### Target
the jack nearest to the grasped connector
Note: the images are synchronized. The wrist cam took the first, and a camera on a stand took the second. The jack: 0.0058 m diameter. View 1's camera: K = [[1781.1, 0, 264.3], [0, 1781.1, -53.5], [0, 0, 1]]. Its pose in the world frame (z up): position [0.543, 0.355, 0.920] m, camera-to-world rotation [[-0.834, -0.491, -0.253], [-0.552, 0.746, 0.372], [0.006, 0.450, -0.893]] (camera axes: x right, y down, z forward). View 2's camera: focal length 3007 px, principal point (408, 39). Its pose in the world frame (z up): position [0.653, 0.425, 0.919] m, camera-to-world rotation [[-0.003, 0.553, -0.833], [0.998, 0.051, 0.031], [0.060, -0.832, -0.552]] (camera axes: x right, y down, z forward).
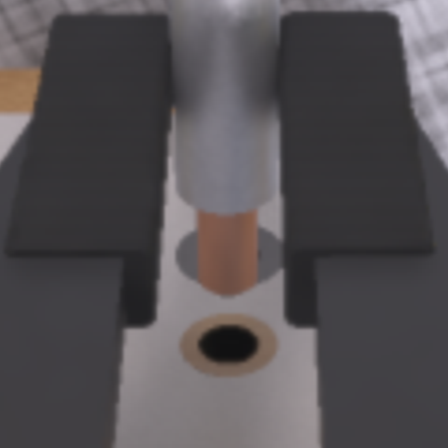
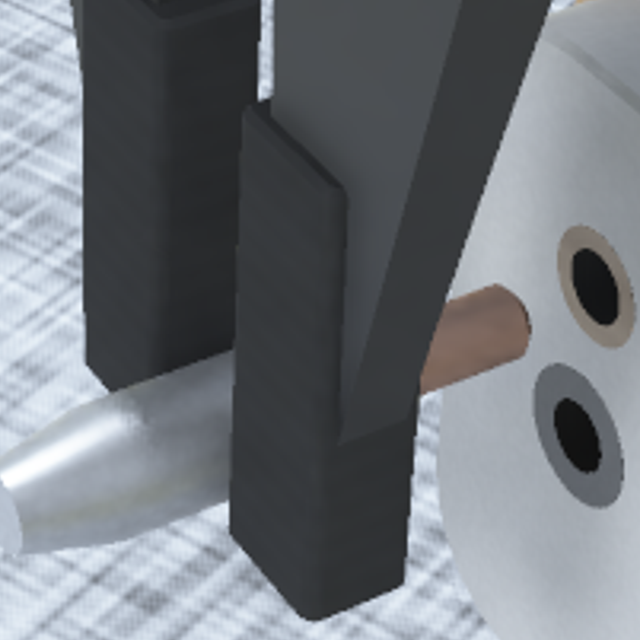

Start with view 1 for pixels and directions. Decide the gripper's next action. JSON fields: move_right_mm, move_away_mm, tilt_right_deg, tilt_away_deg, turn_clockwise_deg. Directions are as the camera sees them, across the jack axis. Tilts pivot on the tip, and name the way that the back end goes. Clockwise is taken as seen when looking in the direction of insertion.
{"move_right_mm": 0.0, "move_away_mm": -0.1, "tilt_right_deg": 0, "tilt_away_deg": 0, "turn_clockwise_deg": 0}

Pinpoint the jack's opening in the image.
(228, 344)

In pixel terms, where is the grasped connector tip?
(228, 283)

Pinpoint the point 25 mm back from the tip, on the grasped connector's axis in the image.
(225, 47)

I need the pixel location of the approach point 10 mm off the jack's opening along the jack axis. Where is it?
(227, 257)

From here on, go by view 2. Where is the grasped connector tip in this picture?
(515, 317)

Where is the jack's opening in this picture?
(595, 286)

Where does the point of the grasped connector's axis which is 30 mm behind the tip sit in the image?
(138, 459)

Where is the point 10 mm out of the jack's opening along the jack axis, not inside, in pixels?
(479, 330)

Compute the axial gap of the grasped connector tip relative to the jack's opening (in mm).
7 mm

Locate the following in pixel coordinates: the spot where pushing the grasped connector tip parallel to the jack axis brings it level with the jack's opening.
(595, 287)

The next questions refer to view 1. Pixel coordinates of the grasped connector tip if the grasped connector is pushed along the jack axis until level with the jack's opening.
(228, 344)
